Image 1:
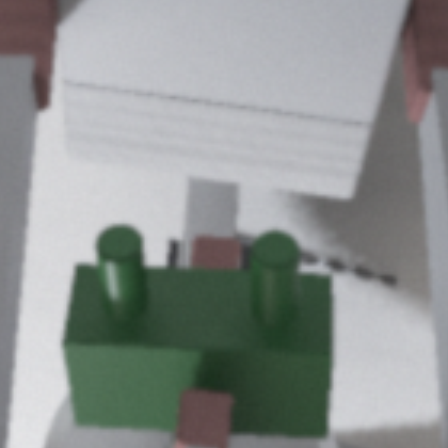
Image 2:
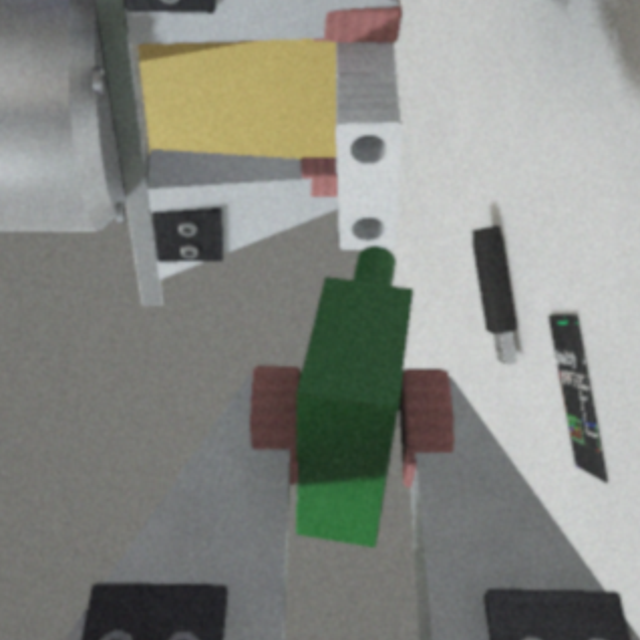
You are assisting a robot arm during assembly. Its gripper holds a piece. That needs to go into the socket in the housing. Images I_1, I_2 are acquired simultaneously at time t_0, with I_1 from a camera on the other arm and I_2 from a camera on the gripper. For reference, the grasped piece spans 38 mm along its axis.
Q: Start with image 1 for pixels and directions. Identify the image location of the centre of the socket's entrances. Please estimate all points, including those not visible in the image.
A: x=215, y=133
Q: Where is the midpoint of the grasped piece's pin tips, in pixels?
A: x=197, y=243
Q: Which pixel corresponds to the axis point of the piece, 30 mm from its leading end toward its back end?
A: x=202, y=364
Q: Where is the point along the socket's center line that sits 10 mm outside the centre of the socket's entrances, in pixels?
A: x=210, y=175
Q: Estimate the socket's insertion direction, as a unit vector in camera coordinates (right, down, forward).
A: [0.05, -0.66, -0.75]
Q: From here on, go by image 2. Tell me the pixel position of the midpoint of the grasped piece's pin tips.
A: x=372, y=302
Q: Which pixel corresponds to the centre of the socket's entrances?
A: x=368, y=191
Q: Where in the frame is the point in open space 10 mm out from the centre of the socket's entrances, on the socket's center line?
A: x=369, y=226
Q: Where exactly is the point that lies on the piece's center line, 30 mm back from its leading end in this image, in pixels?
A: x=348, y=435
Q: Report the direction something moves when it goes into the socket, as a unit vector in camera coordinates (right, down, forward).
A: [0.01, -0.79, 0.62]
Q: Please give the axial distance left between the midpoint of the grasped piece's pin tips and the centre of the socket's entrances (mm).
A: 28.8 mm
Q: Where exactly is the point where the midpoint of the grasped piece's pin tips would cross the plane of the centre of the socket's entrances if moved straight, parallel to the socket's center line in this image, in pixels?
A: x=368, y=194
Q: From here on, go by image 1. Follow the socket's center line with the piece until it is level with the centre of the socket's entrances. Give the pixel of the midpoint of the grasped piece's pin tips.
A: x=208, y=132
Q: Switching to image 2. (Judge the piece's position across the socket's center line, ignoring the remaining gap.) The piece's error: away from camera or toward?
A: Away from the camera.
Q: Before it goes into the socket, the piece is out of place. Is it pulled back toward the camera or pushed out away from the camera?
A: Pushed out
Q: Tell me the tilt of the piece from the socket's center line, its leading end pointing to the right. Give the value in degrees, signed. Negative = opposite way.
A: 9
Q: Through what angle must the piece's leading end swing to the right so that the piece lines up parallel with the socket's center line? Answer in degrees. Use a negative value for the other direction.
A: -9
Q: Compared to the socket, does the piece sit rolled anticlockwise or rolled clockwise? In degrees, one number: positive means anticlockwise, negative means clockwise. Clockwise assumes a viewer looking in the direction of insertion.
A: -3
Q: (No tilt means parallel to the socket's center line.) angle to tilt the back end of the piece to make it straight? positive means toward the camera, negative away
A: -6°
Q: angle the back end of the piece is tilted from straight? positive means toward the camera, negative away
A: +6°
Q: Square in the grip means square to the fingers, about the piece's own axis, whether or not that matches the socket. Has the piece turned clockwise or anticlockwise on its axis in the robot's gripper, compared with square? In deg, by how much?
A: 0 degrees
